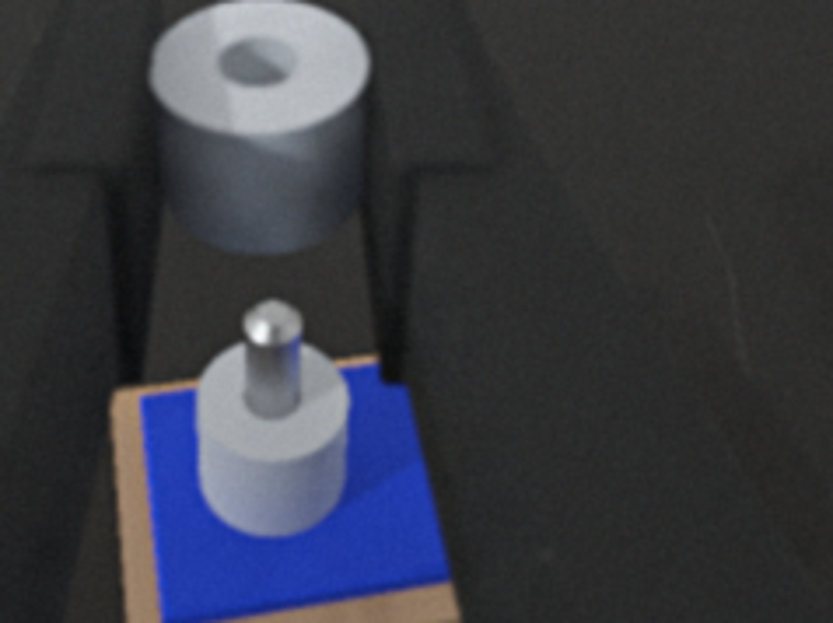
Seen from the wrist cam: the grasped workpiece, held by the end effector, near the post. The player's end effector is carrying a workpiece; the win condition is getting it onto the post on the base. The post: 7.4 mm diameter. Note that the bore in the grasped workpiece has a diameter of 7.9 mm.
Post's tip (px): (273, 313)
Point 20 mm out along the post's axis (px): (273, 191)
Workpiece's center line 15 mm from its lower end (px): (258, 62)
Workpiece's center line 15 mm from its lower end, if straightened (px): (264, 54)
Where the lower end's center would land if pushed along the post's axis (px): (263, 420)

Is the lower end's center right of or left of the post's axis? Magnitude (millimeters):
Left, 1.1 mm

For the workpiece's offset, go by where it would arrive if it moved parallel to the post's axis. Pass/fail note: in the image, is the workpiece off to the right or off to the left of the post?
Off to the left

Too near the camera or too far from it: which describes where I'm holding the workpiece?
Too near the camera.

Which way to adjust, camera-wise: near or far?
Far.

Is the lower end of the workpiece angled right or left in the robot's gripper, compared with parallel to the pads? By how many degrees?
Right, 2 degrees

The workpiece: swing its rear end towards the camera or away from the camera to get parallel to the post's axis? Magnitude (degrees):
Away, 5 degrees

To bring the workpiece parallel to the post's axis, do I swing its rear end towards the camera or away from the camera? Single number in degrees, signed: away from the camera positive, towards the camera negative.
+5
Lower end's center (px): (263, 179)
